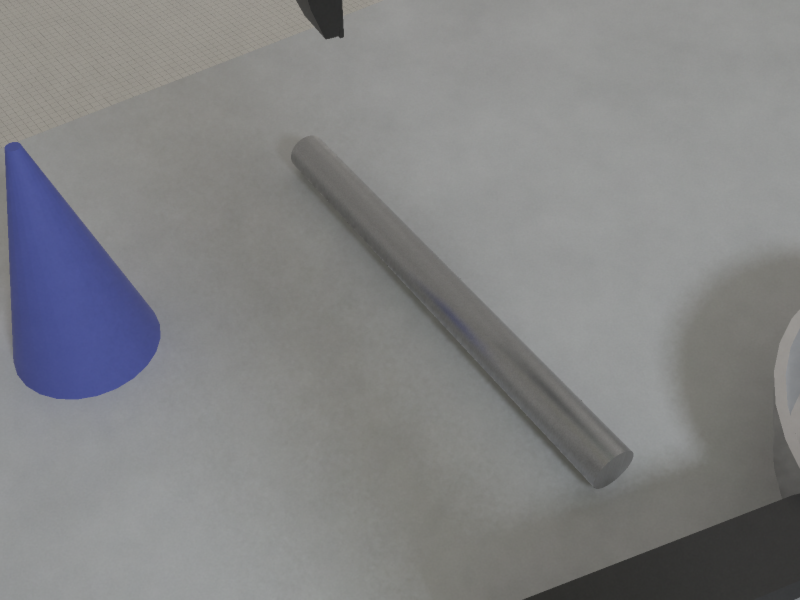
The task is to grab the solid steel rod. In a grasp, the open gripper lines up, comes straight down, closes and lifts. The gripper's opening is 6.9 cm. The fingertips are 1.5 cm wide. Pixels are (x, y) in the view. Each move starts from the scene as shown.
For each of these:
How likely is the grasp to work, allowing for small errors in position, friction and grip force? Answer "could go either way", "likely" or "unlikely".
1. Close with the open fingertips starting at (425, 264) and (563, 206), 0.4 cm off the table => unlikely
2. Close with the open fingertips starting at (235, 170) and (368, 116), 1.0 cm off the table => unlikely
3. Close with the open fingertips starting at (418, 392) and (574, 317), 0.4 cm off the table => likely
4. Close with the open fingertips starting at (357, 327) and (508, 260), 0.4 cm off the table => likely
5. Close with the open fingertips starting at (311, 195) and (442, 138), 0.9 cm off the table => could go either way
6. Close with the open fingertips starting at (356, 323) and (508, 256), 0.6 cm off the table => likely
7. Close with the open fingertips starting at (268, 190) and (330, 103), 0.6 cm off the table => unlikely
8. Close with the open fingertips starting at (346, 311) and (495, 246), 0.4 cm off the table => likely
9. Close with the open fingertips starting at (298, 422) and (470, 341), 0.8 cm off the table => unlikely
